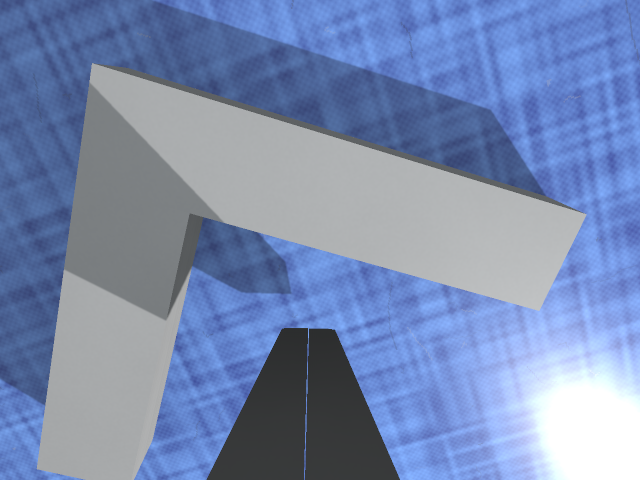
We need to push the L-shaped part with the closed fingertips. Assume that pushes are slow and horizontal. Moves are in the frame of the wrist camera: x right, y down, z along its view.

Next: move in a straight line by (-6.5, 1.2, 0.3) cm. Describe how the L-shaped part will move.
It slides, and turns clockwise by about 25° (seen from above).

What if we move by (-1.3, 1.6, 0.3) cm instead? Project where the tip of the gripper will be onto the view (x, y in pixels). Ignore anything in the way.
(257, 398)
